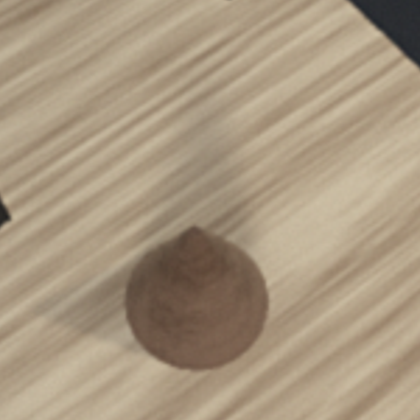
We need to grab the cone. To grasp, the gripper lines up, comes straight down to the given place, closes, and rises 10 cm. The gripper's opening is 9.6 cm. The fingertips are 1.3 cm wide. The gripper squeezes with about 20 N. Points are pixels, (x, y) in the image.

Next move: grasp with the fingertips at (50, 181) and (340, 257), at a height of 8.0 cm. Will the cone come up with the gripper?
No
